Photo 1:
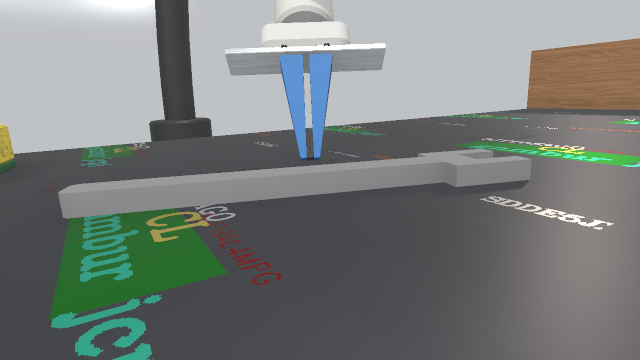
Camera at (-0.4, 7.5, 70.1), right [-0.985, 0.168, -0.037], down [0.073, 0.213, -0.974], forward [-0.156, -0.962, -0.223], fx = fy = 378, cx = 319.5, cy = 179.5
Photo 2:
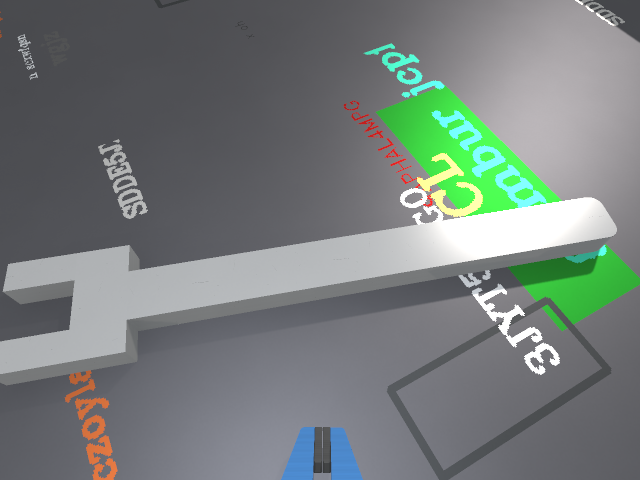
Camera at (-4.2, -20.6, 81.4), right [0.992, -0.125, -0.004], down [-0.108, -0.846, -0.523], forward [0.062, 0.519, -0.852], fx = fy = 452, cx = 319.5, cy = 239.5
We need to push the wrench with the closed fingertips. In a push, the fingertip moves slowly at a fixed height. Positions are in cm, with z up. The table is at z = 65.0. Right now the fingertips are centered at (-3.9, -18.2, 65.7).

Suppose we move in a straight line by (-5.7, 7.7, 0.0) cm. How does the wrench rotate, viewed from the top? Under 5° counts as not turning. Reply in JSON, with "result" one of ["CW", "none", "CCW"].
{"result": "CW"}

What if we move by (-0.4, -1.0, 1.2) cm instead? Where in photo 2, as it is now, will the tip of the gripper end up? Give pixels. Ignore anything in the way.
(311, 465)
